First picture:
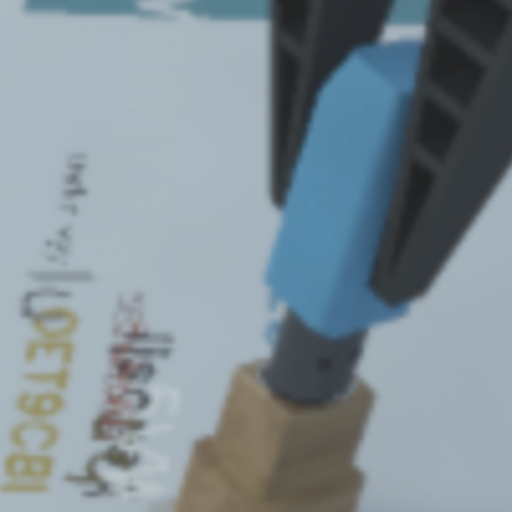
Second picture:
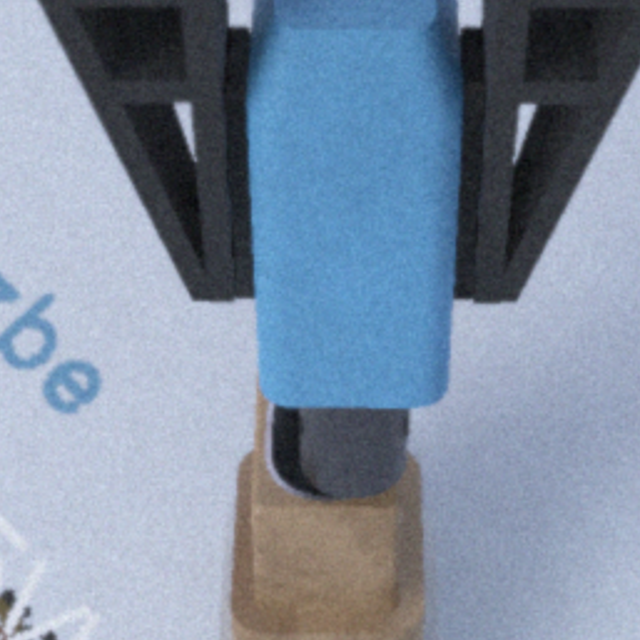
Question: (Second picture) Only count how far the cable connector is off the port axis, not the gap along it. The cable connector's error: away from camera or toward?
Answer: Toward the camera.
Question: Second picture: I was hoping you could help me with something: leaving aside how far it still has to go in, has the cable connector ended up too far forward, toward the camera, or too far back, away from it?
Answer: forward
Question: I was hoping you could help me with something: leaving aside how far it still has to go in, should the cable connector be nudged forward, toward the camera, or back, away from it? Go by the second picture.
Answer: back
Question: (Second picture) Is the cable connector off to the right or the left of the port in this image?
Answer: The right
